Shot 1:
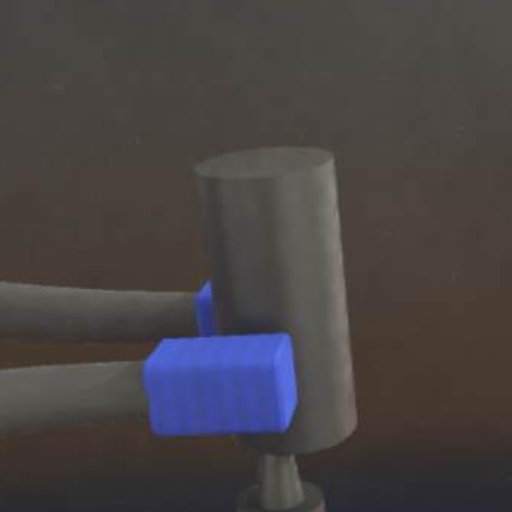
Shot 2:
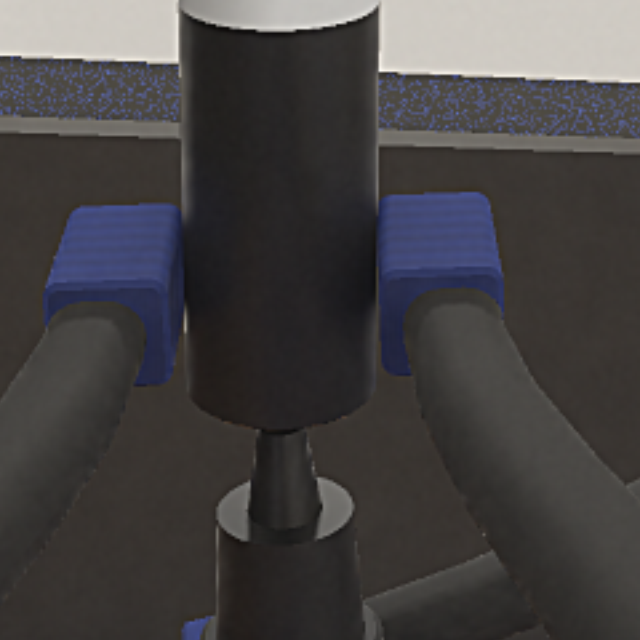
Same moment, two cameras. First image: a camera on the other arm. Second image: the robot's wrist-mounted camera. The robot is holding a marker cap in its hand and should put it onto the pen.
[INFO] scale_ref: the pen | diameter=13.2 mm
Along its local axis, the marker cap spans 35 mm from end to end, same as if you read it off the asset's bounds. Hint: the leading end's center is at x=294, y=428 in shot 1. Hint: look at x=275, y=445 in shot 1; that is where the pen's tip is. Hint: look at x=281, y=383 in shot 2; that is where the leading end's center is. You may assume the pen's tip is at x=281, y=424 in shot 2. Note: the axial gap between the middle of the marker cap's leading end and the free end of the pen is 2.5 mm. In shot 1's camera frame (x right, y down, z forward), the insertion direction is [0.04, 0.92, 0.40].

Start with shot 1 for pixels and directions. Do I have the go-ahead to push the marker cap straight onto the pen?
Not yet. Tilt the marker cap's back end 2.3° to the right, pivoting on its leading end. Move the marker cap 2.7 mm to the left. Then guide it straight on.
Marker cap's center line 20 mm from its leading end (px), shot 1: x=277, y=284
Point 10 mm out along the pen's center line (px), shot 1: x=270, y=375
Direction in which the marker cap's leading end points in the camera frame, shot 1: [0.08, 0.90, 0.43]
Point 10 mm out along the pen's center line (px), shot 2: x=275, y=317
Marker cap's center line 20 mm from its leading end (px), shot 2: x=280, y=170
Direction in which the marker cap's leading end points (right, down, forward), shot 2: [-0.01, 0.97, 0.26]
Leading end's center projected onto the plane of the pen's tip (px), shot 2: x=282, y=409
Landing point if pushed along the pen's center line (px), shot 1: x=295, y=445

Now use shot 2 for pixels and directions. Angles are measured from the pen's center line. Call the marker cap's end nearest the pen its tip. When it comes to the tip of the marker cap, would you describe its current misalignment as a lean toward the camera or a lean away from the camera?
Away

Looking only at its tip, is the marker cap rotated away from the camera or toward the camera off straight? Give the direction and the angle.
Away from the camera, 2.1°

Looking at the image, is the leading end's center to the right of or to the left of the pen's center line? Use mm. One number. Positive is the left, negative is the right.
-0.2
